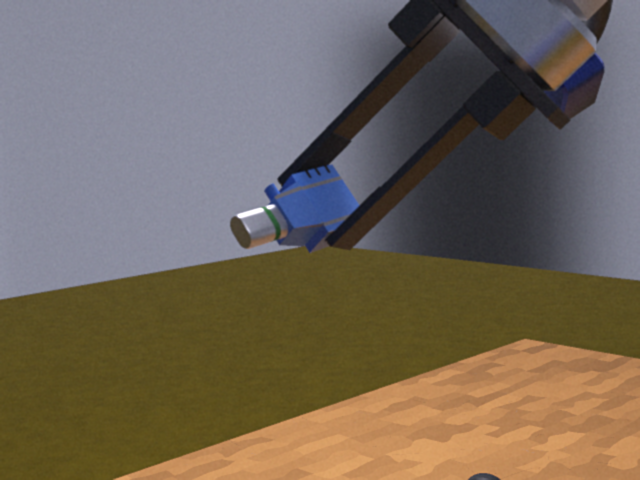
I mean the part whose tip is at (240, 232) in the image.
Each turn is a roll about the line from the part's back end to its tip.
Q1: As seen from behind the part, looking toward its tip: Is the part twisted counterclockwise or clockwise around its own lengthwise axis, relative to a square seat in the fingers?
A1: counterclockwise

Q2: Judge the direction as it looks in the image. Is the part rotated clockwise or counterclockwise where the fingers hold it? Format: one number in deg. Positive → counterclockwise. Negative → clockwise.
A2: -8

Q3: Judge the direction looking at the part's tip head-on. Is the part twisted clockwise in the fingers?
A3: yes
